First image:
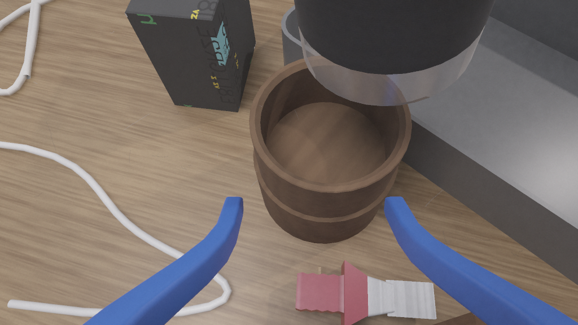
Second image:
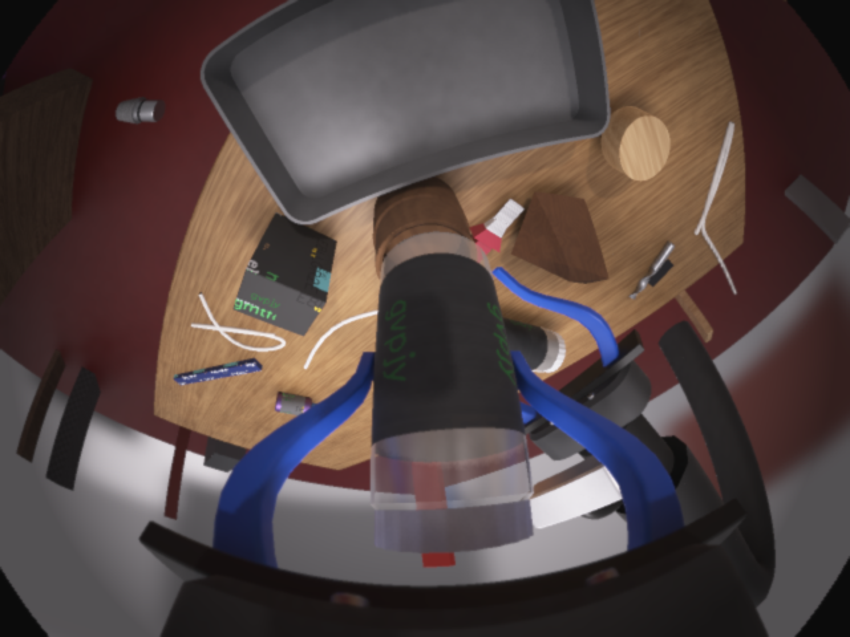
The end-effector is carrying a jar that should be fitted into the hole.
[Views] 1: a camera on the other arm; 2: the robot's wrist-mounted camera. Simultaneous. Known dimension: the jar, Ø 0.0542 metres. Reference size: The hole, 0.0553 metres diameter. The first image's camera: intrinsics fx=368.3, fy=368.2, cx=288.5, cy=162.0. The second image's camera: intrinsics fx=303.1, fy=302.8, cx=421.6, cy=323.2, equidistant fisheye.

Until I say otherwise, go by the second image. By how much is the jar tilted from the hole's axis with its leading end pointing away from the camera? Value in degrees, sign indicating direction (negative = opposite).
-5

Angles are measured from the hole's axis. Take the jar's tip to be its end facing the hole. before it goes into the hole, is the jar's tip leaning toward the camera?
yes

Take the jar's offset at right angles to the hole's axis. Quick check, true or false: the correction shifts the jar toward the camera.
False

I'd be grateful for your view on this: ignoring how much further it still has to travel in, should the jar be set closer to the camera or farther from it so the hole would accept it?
farther

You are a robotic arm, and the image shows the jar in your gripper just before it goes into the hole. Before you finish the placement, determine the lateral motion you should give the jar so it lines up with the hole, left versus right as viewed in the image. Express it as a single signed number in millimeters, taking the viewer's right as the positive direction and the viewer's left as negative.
-3.4 mm

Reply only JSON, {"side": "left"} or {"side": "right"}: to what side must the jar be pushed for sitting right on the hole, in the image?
{"side": "left"}

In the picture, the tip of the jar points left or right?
right

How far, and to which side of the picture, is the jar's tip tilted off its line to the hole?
5° to the right
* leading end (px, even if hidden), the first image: (384,41)
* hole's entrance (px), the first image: (329,116)
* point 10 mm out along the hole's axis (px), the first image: (331,102)
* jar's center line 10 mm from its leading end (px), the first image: (386,17)
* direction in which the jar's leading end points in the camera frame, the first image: [0.15, 0.45, 0.88]
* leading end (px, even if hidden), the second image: (435,272)
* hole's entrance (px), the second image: (427,265)
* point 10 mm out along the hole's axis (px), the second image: (429,275)
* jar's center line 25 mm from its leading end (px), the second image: (438,311)
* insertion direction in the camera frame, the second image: [-0.11, -0.75, 0.65]
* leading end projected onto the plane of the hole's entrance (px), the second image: (427,239)
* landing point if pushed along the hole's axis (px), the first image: (369,96)
